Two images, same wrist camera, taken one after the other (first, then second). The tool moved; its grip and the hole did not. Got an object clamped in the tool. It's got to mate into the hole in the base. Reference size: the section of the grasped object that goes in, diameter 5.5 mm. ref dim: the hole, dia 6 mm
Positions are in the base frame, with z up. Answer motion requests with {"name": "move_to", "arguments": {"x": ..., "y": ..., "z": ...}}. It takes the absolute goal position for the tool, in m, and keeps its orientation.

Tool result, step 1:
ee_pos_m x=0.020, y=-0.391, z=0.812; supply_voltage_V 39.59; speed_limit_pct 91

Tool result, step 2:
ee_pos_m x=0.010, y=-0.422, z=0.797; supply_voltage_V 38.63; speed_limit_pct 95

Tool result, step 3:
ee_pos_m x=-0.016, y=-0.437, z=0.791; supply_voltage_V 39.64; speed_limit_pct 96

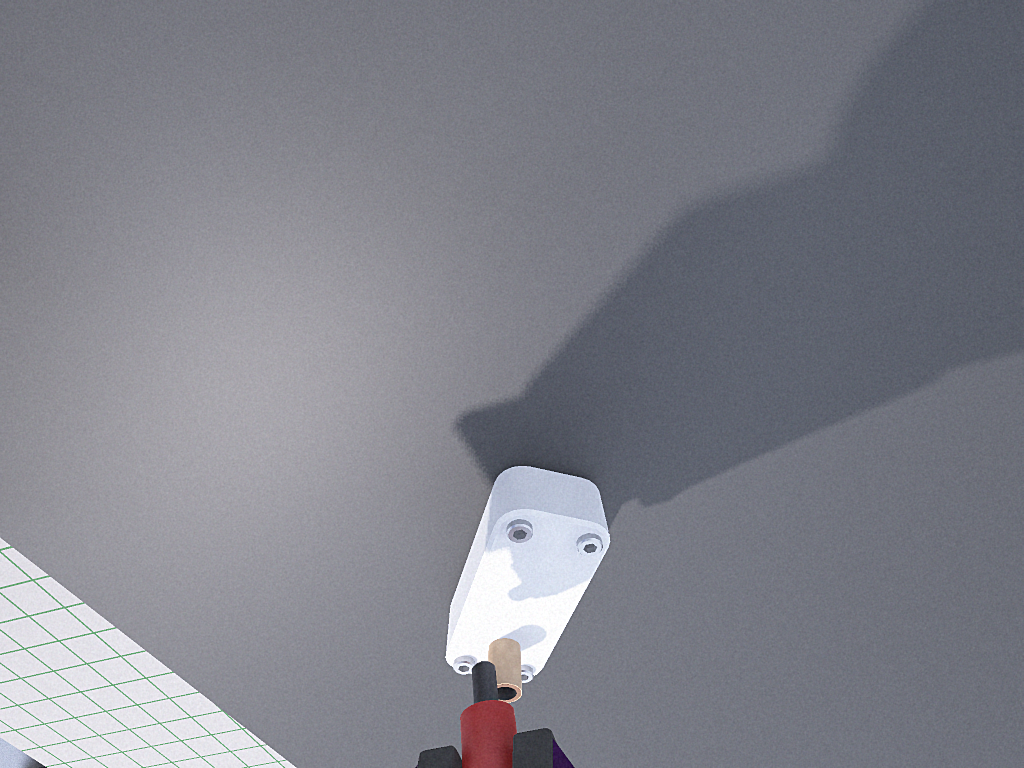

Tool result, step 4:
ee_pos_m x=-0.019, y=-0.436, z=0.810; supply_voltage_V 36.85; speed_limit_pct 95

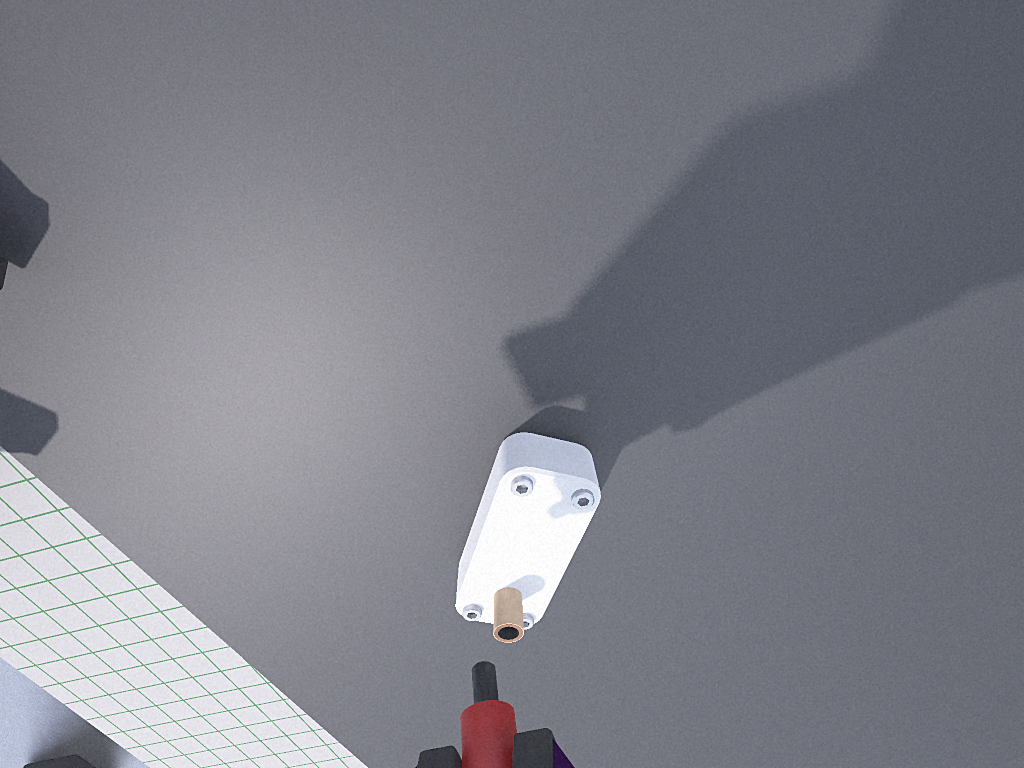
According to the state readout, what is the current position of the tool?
x=-0.019, y=-0.436, z=0.810
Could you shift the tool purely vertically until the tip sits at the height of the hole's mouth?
{"name": "move_to", "arguments": {"x": -0.019, "y": -0.436, "z": 0.790}}
